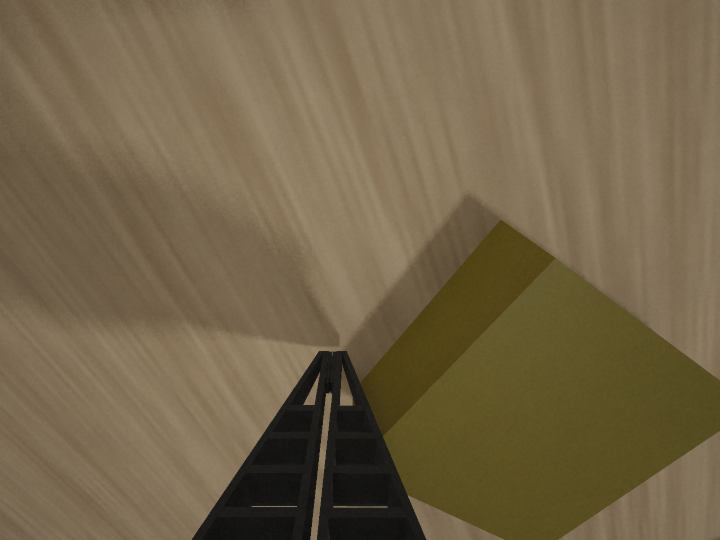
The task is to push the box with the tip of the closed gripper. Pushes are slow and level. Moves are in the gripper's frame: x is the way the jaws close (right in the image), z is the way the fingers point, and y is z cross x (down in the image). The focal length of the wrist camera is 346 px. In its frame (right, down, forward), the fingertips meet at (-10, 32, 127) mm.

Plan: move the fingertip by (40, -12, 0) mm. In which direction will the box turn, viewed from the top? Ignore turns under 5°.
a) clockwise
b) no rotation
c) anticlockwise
a
